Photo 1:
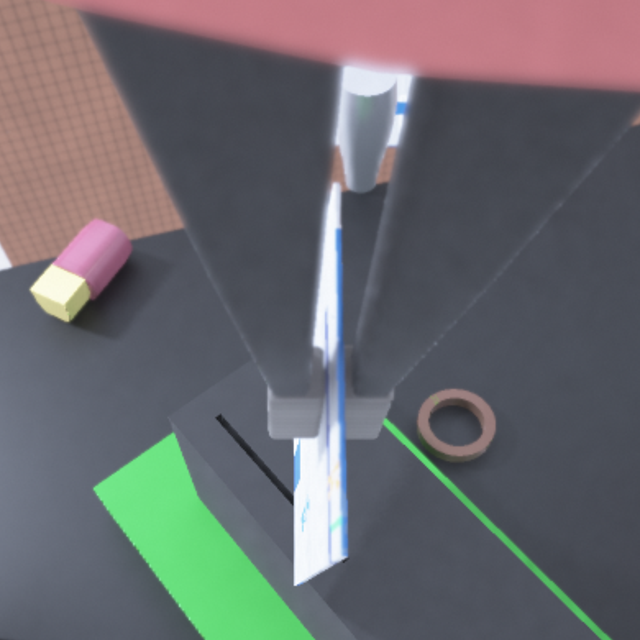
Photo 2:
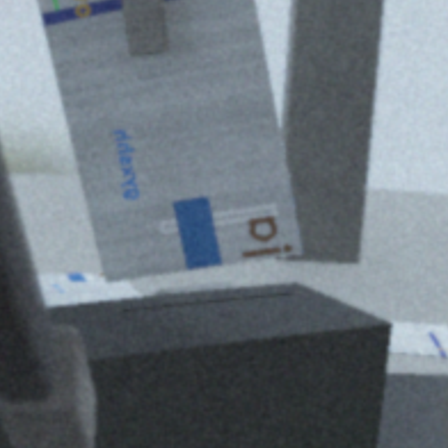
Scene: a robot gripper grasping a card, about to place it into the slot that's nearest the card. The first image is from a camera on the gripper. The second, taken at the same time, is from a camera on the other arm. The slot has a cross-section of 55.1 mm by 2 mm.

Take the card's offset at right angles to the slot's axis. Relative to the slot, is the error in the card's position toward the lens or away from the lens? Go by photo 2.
Toward the lens
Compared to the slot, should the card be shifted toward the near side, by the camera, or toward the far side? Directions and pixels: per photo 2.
Toward the far side, 4.6 mm.
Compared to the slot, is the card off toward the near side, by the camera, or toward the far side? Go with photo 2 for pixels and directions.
Toward the near side, 4.6 mm.
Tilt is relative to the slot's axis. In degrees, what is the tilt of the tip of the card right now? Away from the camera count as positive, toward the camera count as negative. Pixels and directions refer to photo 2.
+4°
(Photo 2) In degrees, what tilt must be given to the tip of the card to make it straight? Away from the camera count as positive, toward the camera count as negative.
-4°
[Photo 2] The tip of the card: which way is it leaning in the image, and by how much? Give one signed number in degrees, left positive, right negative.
-15°
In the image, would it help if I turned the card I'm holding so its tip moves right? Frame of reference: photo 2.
No
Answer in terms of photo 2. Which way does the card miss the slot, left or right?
left
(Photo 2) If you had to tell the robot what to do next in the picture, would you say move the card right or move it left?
I'd say move it right.
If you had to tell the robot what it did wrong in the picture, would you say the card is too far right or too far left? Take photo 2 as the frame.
I'd say it's too far left.
